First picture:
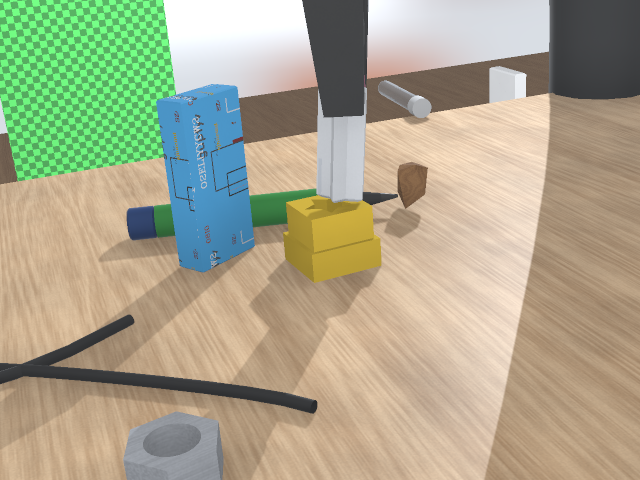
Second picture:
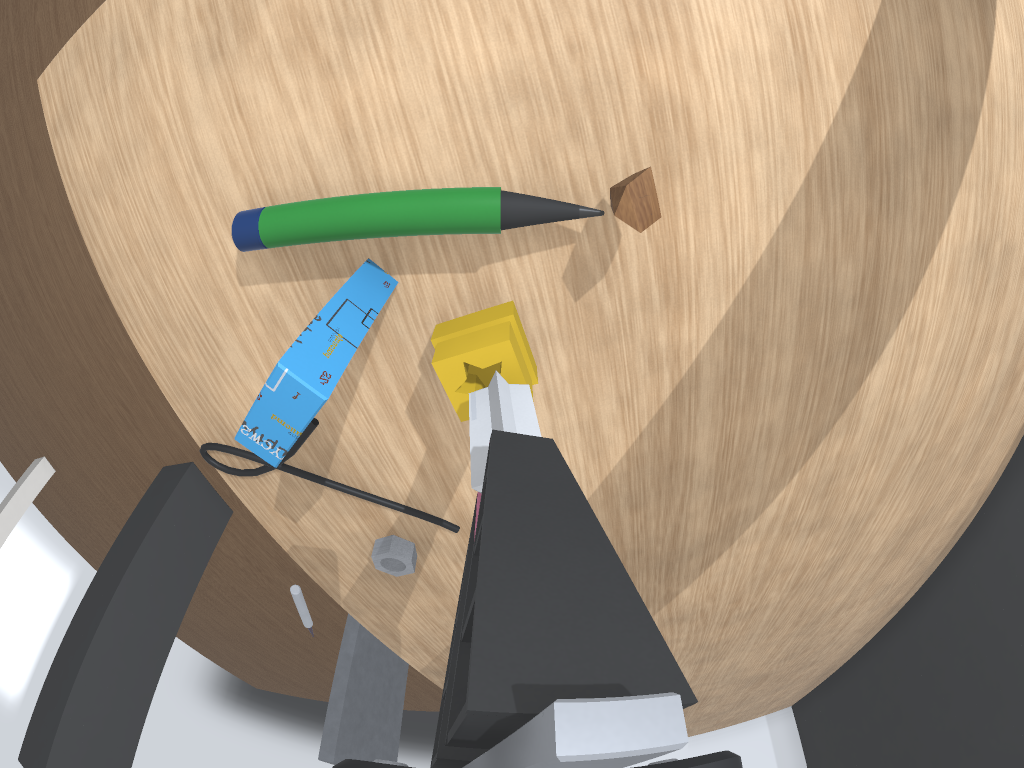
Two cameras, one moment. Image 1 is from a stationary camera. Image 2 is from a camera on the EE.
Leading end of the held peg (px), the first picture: [341, 197]
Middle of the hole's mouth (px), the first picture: [328, 204]
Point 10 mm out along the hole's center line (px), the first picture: [326, 182]
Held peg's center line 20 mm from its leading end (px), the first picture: [343, 152]
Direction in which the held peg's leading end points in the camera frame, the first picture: [-0.01, 0.94, 0.34]
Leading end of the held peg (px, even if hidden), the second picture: [499, 395]
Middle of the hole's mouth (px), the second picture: [483, 383]
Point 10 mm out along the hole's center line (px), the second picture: [482, 400]
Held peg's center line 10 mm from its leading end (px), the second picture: [502, 411]
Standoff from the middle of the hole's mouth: 3.2 mm
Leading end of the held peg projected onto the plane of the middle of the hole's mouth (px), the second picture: [500, 390]
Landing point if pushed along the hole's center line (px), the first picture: [342, 204]
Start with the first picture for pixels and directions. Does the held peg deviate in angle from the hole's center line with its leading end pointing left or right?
Left
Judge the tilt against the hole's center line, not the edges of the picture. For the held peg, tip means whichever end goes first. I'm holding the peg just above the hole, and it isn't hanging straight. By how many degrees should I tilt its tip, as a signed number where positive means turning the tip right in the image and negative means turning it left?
5°
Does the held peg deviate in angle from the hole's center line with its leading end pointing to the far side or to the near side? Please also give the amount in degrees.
2° to the near side
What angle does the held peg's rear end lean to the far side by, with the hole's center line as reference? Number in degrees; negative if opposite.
+2
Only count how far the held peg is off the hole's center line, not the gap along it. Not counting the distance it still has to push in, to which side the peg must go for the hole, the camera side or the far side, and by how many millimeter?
To the far side, 2.1 mm.
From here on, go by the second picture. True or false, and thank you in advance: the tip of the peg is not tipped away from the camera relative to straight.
False
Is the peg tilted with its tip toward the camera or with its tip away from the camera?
It's tilted 2° with its tip away from the camera.
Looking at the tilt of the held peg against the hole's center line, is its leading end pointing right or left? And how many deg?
5° left
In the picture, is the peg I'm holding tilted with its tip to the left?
Yes
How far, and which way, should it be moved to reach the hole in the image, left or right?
6.0 mm left
